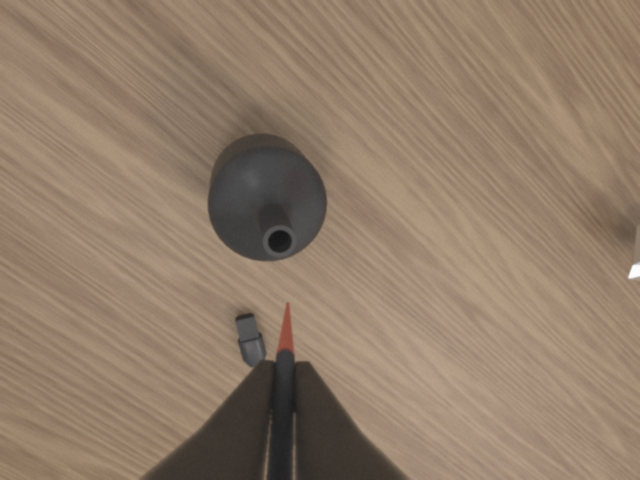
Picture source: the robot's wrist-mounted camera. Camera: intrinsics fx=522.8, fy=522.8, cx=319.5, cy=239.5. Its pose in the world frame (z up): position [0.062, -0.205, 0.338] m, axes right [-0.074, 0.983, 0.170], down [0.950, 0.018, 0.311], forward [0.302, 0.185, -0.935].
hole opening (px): [279, 241]
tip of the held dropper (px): [287, 303]
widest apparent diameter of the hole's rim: 24 px
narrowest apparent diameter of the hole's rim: 23 px
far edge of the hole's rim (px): [283, 252]
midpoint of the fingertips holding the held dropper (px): [284, 372]
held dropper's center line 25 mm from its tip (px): [286, 340]
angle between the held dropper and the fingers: 18°
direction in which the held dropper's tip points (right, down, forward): [-0.04, -0.32, 0.95]
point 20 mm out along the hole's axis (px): [285, 258]
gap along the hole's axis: 35.4 mm
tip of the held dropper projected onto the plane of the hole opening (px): [278, 266]
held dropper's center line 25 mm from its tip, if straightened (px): [297, 339]
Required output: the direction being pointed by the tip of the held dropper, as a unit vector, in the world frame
[-0.02, 0.13, -0.99]
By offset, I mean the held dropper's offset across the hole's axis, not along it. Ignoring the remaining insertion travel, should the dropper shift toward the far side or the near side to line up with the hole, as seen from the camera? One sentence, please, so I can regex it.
It should shift toward the near side.
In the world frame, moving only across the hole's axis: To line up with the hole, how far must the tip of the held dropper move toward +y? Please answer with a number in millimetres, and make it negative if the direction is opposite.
+0.2
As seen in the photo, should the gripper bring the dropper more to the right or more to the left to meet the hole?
It should bring it more to the right.
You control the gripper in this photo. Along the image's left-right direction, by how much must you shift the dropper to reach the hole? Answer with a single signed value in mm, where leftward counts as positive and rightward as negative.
-3.5 mm
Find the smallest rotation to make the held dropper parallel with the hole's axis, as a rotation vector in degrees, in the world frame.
[-8, -1, 0]
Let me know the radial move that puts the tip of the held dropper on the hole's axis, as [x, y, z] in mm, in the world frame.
[-10.6, 0.2, 0.0]
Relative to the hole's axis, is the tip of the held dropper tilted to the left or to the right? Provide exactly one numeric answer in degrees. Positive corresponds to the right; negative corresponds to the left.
+8
